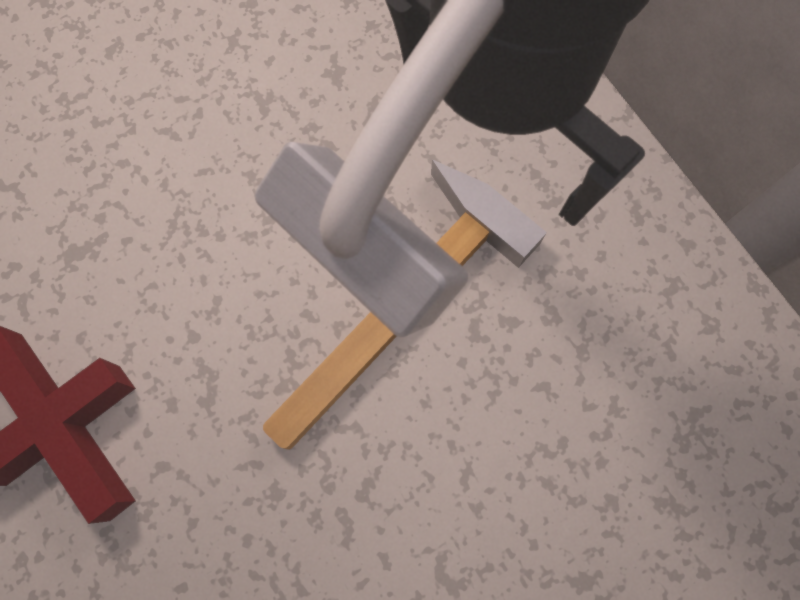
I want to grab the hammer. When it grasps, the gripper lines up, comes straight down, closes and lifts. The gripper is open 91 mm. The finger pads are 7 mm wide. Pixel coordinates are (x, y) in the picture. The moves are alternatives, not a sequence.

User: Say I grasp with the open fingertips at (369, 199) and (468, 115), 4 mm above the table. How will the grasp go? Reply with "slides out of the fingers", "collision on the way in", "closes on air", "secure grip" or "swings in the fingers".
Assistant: closes on air

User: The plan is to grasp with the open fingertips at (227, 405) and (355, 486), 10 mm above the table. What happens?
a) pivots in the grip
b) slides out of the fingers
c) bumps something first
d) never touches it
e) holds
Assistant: a

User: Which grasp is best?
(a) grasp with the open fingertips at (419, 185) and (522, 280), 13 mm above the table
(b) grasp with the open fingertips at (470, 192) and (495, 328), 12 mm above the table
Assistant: (a)

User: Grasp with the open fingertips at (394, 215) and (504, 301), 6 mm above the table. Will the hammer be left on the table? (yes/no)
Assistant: no

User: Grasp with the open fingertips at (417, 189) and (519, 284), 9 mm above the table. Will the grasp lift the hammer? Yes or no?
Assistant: Yes

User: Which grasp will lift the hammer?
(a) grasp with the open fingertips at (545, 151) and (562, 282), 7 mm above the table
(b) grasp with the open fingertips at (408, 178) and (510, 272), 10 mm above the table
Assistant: (b)

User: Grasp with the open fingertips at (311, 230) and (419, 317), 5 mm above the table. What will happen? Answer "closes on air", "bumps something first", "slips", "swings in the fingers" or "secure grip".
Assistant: swings in the fingers

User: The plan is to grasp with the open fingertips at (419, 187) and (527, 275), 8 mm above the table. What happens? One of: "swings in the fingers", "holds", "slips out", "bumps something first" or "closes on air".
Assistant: holds

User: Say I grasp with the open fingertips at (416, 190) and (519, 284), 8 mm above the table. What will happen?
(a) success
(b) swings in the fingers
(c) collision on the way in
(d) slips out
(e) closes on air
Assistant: a
